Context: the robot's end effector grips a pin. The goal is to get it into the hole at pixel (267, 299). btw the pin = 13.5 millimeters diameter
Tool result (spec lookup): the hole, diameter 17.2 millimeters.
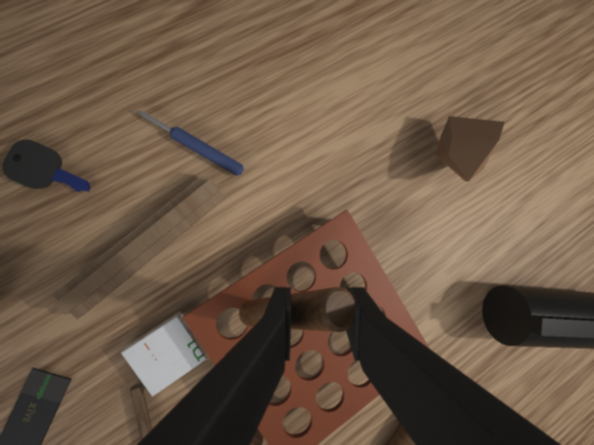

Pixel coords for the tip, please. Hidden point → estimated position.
(250, 313)

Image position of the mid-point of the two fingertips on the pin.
(318, 309)

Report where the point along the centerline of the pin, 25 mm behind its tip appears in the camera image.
(267, 312)

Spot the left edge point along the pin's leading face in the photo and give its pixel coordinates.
(240, 313)

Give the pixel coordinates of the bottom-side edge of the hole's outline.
(267, 315)

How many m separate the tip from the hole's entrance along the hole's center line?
Can't tell exactly when looking along the axis: about 0.000 to 0.008 m. A look from the side would help.

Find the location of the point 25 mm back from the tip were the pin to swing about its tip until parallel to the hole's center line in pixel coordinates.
(253, 327)

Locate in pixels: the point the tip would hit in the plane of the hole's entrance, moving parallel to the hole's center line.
(250, 311)

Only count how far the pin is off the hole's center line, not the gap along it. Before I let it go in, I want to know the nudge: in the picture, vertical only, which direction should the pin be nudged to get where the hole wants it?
Up

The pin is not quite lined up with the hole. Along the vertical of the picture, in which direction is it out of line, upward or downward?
Downward

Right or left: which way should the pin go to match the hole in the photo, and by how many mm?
Right, 10 mm

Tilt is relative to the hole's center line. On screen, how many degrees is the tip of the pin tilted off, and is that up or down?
14°, down

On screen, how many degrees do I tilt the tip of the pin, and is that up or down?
14°, up

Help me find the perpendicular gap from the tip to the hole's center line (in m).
0.011
